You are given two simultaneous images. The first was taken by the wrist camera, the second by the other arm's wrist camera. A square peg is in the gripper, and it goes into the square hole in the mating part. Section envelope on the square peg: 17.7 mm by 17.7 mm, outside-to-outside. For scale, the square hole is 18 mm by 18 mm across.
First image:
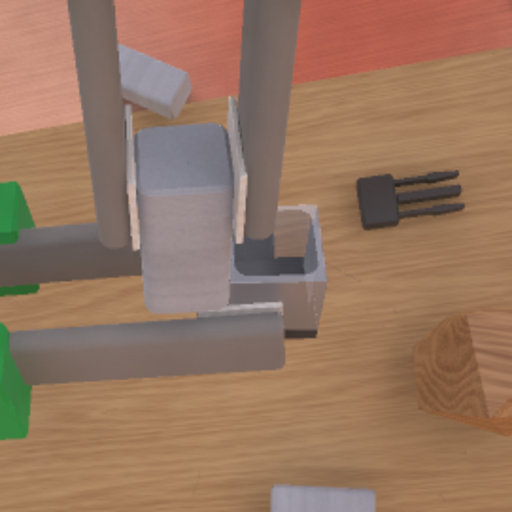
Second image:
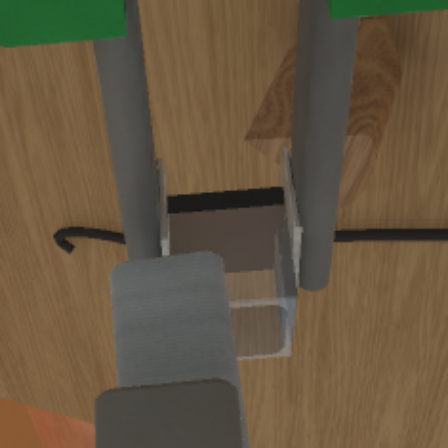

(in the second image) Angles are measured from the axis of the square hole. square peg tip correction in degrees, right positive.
2

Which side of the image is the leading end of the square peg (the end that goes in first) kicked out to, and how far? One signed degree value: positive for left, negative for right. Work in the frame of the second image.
2°

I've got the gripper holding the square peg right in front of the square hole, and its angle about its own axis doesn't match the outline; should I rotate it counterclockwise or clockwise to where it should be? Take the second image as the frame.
Rotate it 2° clockwise.

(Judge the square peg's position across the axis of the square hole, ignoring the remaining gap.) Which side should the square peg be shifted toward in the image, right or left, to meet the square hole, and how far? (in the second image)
Right, 10.5 mm

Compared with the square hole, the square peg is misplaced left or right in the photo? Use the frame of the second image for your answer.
Left

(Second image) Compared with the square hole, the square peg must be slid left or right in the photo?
Right

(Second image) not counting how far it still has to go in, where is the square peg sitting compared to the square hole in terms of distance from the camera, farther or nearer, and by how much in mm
nearer, 19.9 mm

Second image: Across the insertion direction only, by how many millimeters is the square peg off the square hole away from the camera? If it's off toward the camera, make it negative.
-19.9 mm
